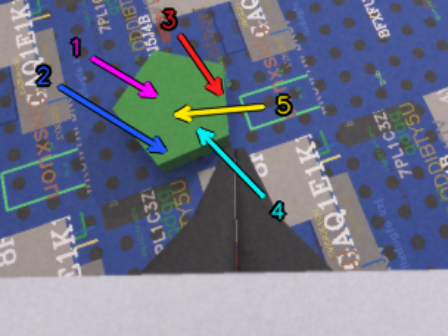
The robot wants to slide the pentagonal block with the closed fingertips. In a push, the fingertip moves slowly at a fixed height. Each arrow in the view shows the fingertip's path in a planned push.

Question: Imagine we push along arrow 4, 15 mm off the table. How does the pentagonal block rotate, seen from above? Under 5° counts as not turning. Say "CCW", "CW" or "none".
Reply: none
